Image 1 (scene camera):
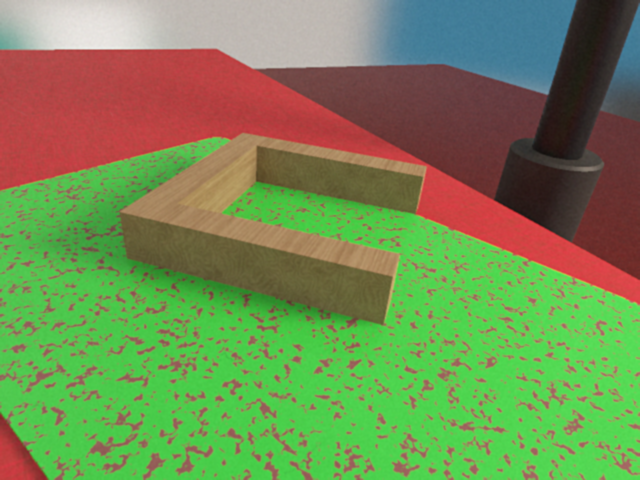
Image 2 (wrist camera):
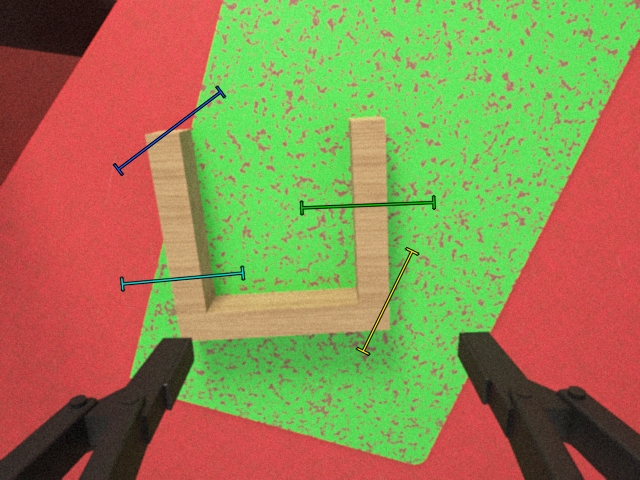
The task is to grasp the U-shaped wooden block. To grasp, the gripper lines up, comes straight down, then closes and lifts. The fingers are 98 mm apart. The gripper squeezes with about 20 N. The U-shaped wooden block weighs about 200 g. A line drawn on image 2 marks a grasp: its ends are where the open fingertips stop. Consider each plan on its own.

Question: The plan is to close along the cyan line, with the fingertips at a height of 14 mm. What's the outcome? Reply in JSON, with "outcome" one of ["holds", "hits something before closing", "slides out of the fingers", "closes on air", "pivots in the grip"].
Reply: {"outcome": "holds"}

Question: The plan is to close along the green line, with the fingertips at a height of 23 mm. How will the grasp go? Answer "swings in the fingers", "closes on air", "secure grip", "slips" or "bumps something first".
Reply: secure grip
